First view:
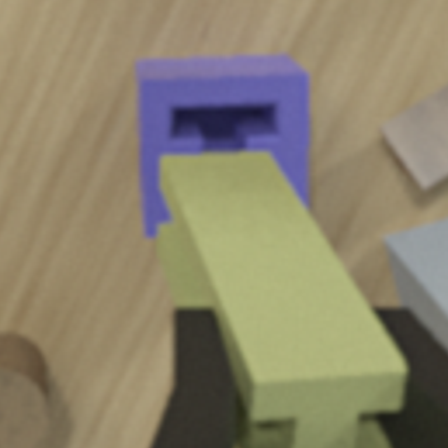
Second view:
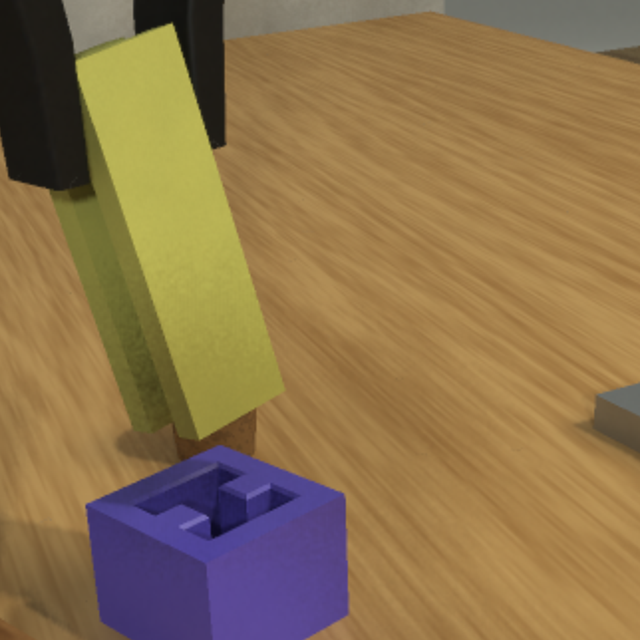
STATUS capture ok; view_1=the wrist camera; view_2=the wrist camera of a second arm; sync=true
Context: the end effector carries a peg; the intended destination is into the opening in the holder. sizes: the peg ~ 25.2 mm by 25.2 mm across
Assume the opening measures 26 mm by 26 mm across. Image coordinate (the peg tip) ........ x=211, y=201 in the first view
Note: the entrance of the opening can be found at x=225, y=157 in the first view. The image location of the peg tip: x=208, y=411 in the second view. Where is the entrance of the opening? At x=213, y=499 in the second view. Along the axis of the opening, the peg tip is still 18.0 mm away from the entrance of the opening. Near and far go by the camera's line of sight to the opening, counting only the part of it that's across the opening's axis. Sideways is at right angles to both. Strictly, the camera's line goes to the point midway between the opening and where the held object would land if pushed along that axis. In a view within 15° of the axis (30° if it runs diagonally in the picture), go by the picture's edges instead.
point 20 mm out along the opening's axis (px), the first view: x=236, y=179
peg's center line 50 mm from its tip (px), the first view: x=272, y=328
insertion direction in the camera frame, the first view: [0.00, -0.20, 0.98]
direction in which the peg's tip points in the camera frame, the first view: [-0.13, -0.40, 0.91]
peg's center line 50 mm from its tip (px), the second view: x=137, y=195
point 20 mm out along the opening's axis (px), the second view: x=207, y=417
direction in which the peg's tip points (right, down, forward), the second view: [0.32, 0.88, 0.35]
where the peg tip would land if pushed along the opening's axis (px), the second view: x=214, y=483
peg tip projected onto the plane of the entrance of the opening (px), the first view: x=203, y=180
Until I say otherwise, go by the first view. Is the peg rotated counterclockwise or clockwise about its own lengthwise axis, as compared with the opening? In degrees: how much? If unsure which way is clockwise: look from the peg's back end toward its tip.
clockwise, 2 degrees
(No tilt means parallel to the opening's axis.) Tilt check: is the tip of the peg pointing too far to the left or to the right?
left
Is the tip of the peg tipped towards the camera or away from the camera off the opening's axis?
towards
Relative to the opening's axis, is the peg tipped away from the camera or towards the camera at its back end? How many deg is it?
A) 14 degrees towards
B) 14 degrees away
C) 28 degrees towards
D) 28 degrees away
B
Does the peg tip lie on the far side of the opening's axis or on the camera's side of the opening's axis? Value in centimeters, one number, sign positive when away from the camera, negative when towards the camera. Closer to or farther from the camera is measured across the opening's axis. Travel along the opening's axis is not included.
0.35
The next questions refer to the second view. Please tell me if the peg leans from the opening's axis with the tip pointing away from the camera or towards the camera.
towards
